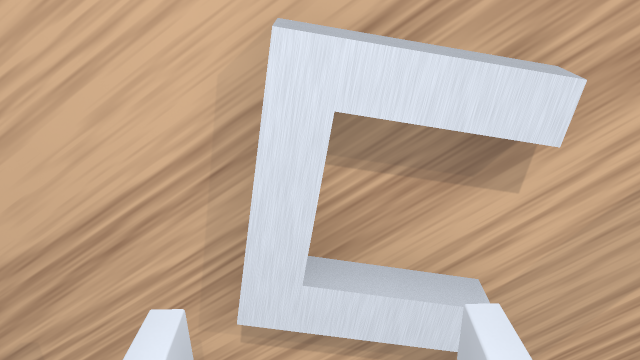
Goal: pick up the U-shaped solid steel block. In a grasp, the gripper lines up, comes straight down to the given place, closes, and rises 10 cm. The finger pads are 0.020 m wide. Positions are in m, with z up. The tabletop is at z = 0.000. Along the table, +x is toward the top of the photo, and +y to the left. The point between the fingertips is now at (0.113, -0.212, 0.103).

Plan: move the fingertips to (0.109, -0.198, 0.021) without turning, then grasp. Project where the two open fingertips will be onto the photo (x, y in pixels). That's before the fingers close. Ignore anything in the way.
(202, 205) and (373, 201)

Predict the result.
It slips out of the fingers as they lift.

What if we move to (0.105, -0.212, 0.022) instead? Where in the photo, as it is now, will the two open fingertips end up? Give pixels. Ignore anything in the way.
(237, 215) and (407, 212)
